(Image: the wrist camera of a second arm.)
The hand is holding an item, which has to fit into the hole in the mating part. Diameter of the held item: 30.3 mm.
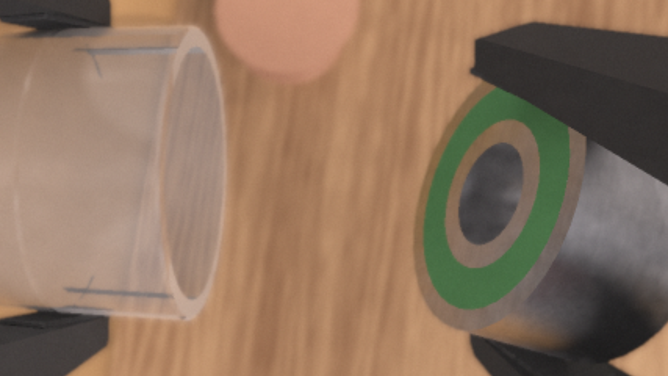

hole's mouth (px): [197, 173]
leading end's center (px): [489, 193]
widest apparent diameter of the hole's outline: 253 px
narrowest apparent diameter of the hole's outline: 59 px
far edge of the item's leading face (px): [424, 174]
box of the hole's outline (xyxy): [164, 46, 223, 299]
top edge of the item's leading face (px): [523, 59]
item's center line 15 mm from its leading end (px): [609, 229]
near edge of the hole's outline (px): [164, 171]
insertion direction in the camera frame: [-0.93, -0.02, 0.36]
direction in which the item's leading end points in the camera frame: [-0.95, -0.27, -0.16]
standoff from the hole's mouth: 33 mm
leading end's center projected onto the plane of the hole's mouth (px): [192, 186]
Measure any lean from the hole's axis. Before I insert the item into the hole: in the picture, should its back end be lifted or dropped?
Lifted
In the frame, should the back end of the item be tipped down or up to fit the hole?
up
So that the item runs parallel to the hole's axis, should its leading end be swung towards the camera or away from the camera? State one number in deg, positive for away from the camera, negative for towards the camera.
31
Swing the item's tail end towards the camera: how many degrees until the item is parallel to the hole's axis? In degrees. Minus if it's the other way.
31
